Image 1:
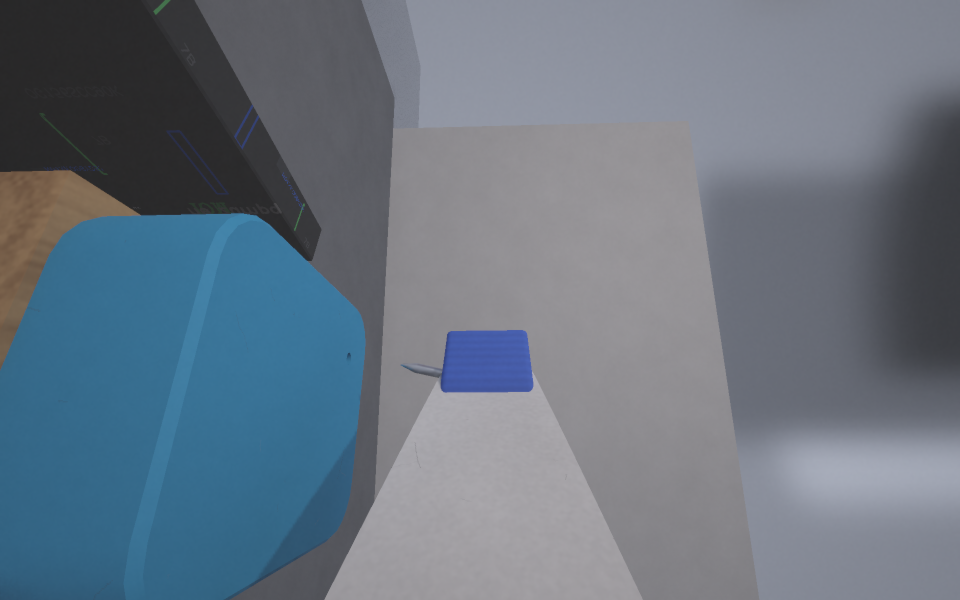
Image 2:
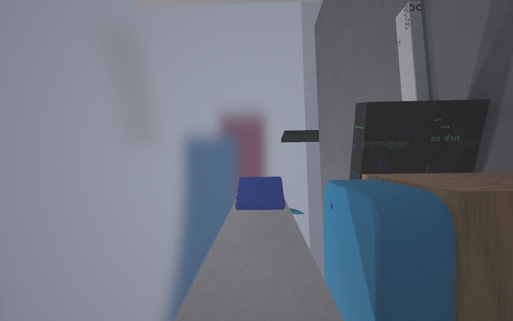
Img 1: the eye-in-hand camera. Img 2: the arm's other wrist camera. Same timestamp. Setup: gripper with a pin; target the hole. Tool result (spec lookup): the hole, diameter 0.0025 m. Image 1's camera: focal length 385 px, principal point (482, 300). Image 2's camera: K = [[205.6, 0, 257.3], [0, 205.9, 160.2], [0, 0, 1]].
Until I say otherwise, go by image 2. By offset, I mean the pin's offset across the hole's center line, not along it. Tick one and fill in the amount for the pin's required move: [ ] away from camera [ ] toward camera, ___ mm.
Away from camera, 1 mm
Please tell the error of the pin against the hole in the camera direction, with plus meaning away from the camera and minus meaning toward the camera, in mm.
-1 mm
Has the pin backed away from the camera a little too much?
No
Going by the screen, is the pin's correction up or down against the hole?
The correction is up on the screen.
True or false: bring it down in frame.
False
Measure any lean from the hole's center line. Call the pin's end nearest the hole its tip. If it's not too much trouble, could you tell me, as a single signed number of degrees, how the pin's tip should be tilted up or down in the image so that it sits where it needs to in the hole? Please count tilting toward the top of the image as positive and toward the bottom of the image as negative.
+11°
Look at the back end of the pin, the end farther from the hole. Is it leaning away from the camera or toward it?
Toward it
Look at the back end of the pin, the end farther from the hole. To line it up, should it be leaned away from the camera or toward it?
Away
